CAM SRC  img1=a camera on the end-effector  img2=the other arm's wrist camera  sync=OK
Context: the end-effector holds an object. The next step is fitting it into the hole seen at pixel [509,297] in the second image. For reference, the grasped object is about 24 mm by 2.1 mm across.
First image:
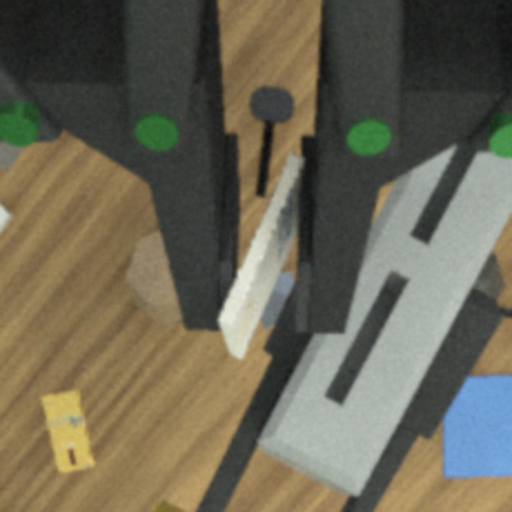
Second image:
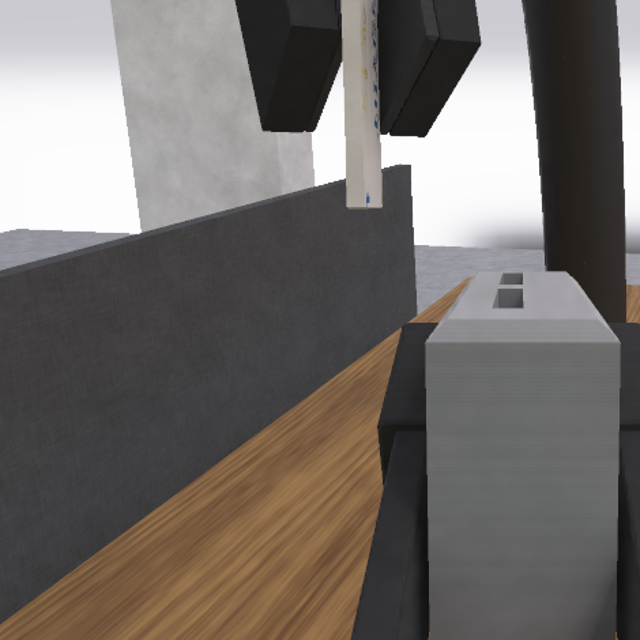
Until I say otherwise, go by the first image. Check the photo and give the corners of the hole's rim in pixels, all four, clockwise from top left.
(391,269), (409,279), (342,406), (323,396)

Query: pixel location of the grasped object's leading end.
(265,291)

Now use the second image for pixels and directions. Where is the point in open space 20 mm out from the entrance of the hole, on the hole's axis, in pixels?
(508,150)

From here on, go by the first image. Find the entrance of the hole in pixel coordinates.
(366,338)

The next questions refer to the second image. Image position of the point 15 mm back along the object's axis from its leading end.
(363,92)

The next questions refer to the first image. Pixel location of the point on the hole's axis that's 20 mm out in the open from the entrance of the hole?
(378,317)

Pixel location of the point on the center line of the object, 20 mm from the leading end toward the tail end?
(262,261)

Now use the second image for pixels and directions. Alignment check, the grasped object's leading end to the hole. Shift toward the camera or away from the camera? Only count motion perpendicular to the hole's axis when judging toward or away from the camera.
Away

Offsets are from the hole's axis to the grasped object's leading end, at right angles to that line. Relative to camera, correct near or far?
Far

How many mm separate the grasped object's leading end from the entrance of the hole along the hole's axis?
12.2 mm

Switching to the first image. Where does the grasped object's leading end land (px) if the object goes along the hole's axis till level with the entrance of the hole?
(266,305)

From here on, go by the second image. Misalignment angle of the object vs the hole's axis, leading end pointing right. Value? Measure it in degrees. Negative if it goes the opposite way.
0.0

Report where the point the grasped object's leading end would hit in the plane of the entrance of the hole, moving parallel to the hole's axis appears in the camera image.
(368,300)

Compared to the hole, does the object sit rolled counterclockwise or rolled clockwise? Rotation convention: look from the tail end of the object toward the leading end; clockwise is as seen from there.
Counterclockwise

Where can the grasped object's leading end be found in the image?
(366,208)

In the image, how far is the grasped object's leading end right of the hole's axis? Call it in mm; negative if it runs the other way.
-19.1

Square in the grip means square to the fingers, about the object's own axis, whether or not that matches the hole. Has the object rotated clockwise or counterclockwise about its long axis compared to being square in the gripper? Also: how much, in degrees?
22.4° clockwise
